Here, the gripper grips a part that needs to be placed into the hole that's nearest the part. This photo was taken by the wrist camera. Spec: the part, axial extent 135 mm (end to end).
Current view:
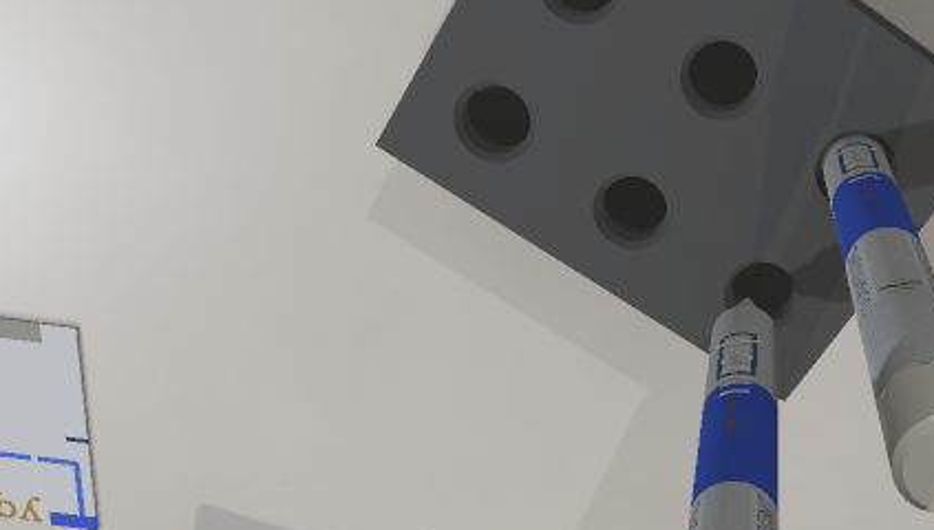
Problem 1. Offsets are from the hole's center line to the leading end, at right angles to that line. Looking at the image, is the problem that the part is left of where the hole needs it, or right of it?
It's left of it.
